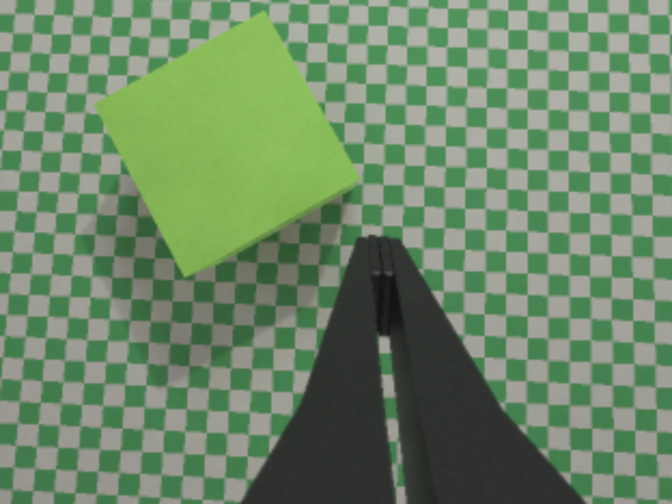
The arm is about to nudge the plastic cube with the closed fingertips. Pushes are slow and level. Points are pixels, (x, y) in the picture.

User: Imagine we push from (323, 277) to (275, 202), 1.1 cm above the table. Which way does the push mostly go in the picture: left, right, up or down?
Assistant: up

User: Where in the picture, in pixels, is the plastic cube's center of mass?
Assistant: (239, 151)

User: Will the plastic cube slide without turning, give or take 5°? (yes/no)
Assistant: yes
